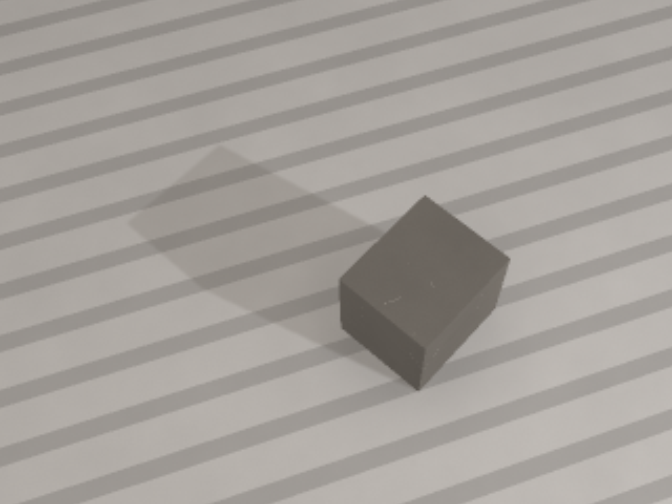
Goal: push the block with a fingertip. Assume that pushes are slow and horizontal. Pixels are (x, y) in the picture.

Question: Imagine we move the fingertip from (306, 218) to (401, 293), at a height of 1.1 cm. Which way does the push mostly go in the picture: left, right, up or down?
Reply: right

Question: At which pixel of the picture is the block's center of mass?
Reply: (421, 294)

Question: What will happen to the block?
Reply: It slides along with almost no turn.
